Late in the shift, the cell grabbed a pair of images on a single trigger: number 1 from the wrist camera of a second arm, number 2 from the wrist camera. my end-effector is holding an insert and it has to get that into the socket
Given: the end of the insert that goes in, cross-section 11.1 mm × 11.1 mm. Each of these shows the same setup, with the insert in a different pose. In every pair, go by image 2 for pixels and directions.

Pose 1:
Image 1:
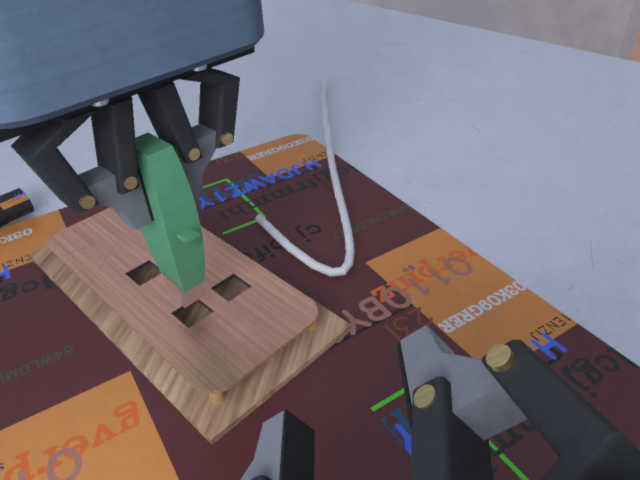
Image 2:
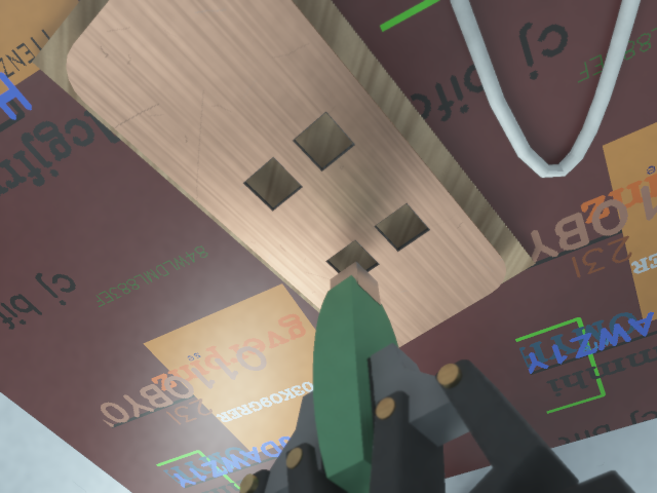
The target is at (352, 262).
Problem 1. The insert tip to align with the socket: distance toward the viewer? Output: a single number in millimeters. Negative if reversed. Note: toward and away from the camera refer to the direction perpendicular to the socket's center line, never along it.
0.0
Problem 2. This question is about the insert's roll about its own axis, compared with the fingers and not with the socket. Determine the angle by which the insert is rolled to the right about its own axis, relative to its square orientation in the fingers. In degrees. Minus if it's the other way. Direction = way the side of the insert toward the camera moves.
0
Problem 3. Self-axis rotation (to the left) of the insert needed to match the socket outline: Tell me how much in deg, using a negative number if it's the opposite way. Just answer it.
0
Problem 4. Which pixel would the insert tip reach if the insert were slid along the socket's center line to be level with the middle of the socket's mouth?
(352, 262)
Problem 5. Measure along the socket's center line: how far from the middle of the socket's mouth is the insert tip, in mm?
9.8 mm

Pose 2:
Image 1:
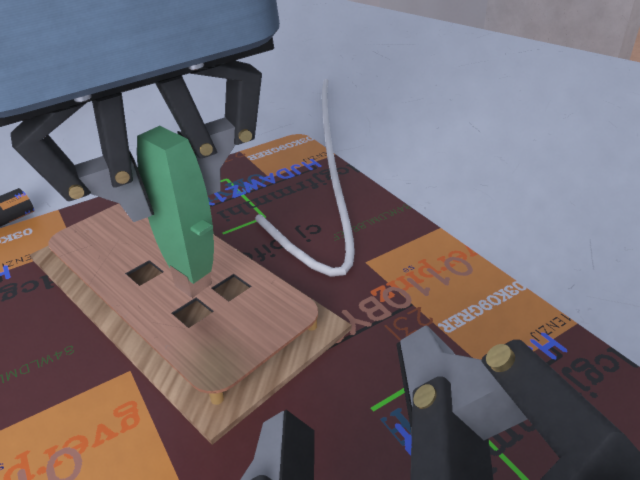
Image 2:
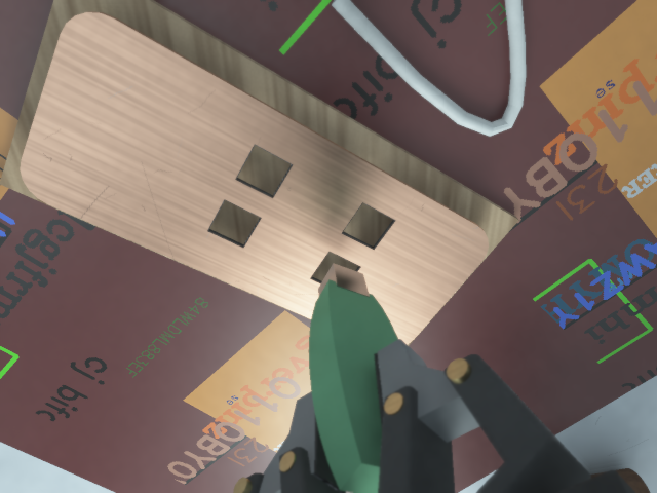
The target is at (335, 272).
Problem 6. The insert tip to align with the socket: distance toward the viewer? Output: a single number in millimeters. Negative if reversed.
-4.5
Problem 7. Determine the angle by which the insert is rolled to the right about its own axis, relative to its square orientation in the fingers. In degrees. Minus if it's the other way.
-22
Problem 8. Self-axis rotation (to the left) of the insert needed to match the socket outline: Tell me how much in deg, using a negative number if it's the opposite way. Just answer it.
-5
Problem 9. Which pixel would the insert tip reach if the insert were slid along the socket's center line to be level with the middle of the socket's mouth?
(338, 261)
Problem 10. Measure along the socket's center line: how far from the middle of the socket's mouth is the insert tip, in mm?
11.5 mm

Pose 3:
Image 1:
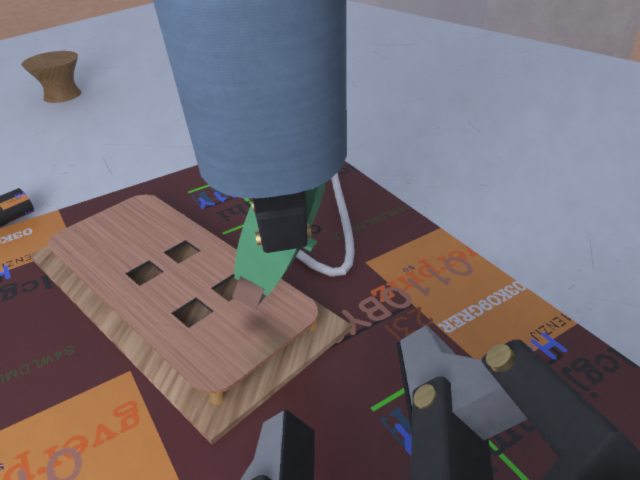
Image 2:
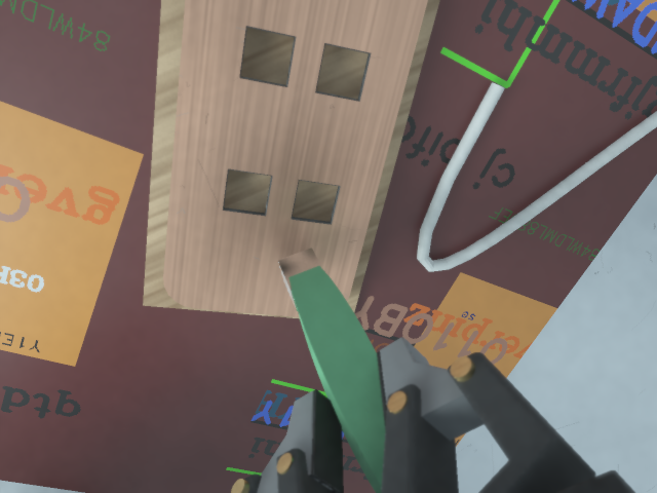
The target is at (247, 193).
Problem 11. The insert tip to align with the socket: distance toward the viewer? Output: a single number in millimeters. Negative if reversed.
22.6
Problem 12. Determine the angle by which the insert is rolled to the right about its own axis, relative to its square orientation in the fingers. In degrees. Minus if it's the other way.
33
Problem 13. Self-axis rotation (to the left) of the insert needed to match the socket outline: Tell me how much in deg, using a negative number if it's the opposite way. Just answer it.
-24
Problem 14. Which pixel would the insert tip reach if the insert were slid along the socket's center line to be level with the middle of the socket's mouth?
(294, 253)
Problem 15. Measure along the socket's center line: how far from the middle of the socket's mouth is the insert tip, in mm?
7.9 mm

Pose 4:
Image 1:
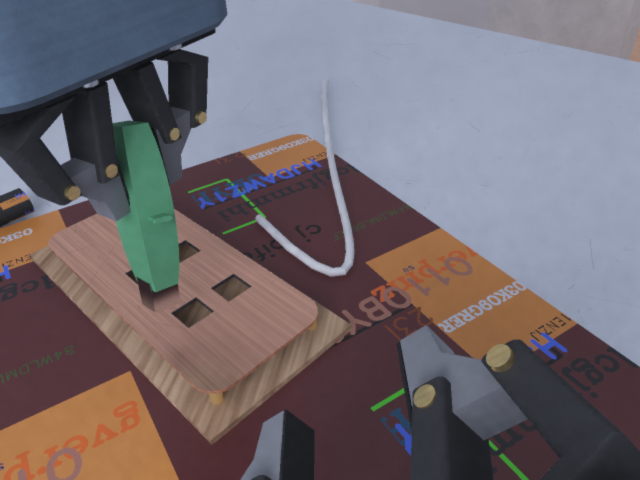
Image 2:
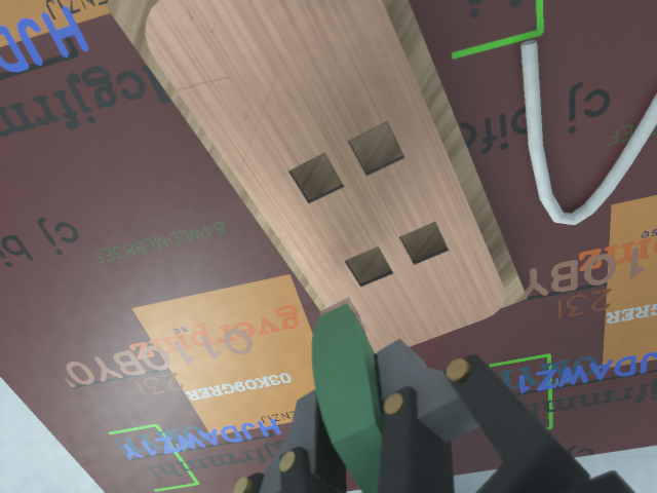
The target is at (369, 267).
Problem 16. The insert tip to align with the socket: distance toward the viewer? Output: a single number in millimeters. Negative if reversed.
8.0
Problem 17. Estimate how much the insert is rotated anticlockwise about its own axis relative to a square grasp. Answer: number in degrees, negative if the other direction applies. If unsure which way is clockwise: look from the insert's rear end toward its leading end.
-13
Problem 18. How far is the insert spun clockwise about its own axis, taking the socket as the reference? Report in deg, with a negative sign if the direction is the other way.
1
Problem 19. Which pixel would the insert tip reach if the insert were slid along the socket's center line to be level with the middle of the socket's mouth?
(340, 287)
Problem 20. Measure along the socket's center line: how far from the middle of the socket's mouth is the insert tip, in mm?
16.4 mm
